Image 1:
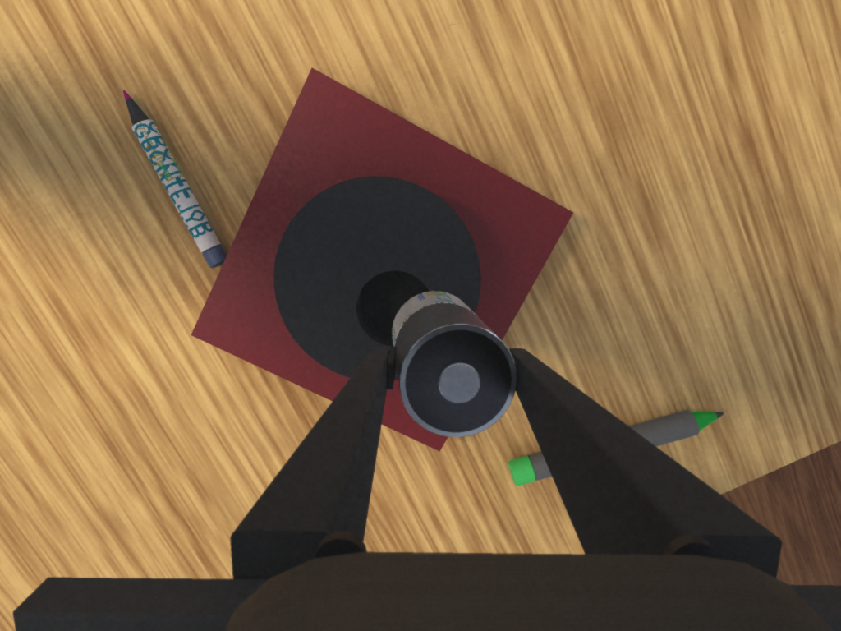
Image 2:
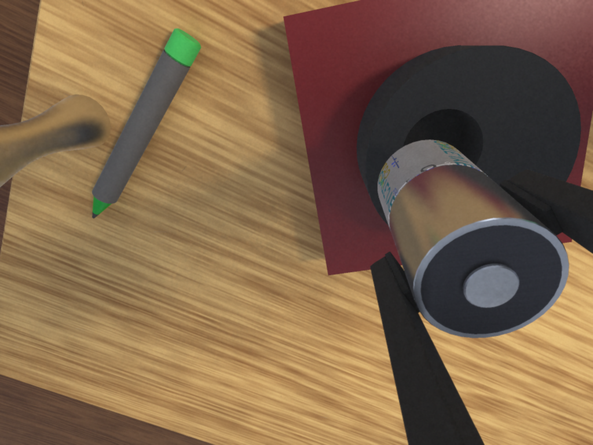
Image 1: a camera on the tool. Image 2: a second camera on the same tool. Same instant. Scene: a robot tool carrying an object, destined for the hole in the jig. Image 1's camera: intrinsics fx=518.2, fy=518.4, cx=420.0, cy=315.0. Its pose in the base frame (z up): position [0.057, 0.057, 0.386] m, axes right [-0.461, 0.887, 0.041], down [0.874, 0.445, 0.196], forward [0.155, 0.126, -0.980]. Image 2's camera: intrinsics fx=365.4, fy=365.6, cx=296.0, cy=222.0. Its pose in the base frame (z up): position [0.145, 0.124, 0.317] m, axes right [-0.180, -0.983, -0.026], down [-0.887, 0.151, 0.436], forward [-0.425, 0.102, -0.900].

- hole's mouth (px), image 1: (394, 309)
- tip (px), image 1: (434, 332)
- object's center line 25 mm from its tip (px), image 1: (442, 348)
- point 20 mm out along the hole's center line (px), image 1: (394, 318)
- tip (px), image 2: (422, 183)
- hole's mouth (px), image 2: (442, 149)
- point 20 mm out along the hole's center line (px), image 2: (459, 163)
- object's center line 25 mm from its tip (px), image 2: (442, 213)
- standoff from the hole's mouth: 26.4 mm
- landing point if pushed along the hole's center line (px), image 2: (405, 162)
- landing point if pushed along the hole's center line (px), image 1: (430, 318)

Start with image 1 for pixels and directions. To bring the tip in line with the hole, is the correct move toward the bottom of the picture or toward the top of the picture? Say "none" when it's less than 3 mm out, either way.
up

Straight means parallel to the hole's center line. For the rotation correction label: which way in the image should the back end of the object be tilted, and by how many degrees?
Left, 3°

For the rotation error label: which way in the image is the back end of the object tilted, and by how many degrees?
Right, 3°
